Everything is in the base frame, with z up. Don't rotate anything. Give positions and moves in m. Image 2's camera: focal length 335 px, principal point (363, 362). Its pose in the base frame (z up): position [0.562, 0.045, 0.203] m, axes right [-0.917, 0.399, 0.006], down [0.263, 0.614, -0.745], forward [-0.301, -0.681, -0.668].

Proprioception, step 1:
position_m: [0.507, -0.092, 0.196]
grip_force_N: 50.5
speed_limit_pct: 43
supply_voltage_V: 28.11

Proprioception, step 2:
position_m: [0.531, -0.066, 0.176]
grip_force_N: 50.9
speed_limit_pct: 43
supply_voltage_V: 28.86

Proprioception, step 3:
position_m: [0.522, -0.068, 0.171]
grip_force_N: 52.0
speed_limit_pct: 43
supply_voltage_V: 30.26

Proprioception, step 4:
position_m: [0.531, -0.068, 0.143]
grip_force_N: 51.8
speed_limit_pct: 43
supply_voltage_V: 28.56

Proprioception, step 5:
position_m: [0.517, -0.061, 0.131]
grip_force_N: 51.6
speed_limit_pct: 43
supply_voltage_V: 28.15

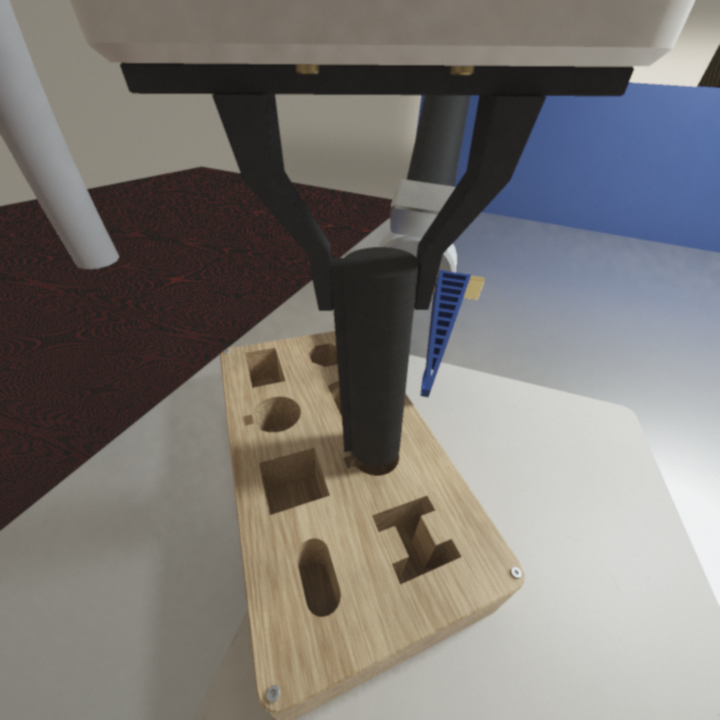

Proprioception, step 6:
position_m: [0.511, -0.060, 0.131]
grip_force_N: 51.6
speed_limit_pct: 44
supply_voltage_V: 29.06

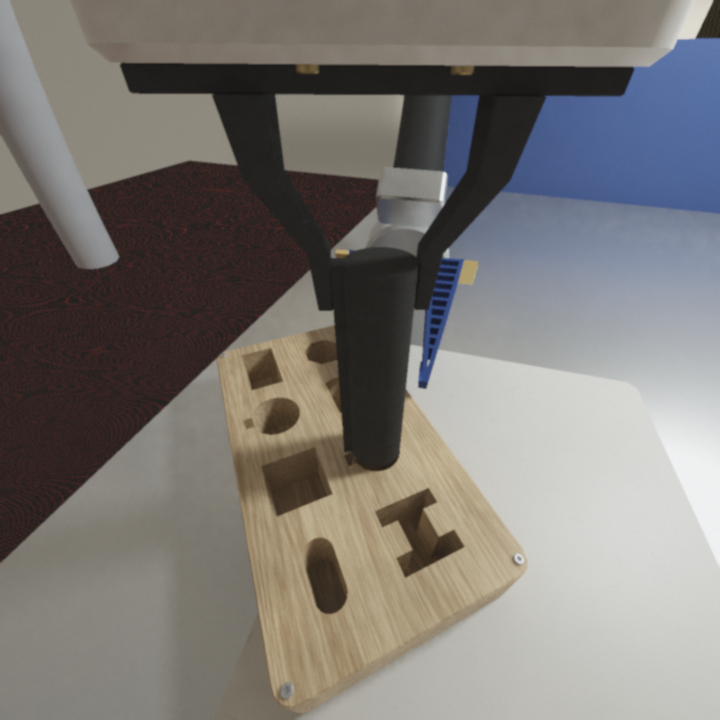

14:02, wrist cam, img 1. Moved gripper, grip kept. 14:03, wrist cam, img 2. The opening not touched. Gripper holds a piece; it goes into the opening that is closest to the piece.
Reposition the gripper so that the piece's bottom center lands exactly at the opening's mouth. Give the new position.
[0.512, -0.059, 0.129]
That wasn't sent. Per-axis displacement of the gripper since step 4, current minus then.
[-0.020, 0.008, -0.012]
